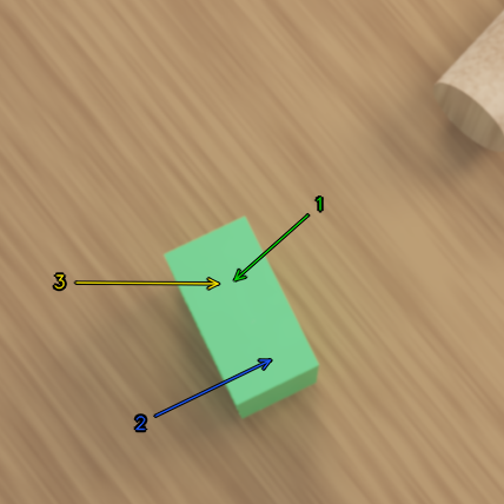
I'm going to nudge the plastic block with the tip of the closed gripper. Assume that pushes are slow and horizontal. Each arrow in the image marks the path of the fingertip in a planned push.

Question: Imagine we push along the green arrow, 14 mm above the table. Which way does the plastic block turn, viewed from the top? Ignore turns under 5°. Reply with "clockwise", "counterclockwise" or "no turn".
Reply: counterclockwise
